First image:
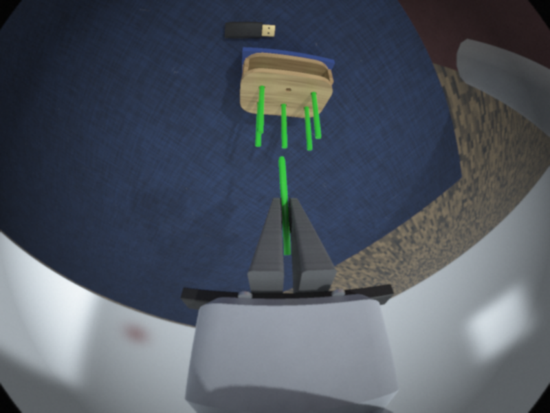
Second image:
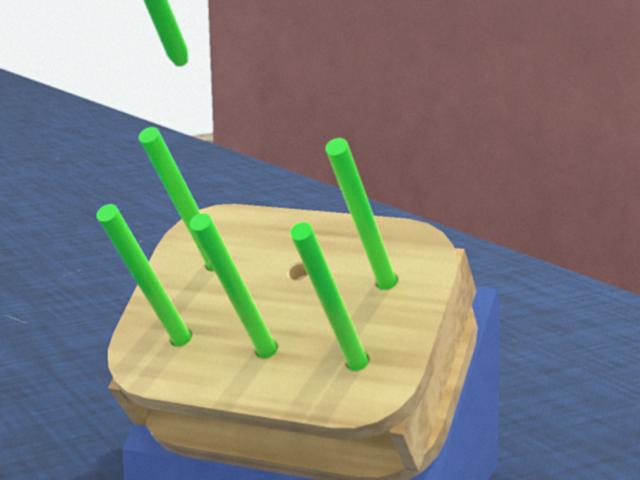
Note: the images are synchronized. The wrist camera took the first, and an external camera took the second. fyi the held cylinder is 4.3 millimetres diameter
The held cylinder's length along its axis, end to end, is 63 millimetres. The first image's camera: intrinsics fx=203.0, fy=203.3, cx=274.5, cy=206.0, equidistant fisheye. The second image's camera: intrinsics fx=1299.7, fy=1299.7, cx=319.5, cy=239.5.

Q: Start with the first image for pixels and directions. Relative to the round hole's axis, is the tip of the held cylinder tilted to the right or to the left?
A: left
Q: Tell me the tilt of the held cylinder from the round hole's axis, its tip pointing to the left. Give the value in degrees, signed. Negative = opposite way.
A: 3.0
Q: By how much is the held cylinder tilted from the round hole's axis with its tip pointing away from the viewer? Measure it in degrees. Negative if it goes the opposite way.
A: -1.9
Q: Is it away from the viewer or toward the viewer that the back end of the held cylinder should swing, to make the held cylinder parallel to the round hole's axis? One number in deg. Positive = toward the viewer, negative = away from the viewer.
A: 1.9
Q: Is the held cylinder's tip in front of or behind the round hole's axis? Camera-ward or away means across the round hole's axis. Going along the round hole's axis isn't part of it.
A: in front
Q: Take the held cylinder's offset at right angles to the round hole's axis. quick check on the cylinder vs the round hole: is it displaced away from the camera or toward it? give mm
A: toward the camera, 3.5 mm
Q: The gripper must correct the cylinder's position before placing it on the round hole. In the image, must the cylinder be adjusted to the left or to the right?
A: To the right
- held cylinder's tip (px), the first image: [281, 157]
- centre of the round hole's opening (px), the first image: [288, 90]
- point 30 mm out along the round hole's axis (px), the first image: [289, 119]
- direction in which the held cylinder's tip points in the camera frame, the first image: [-0.05, -0.99, 0.13]
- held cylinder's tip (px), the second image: [181, 61]
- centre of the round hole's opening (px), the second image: [298, 271]
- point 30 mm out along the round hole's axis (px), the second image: [258, 183]
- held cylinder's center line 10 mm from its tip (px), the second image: [165, 23]
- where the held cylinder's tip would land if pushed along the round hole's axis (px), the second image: [274, 261]
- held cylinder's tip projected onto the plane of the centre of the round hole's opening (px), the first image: [280, 87]
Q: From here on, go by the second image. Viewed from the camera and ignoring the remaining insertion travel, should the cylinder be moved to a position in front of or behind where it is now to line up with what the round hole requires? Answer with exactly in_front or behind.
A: in_front
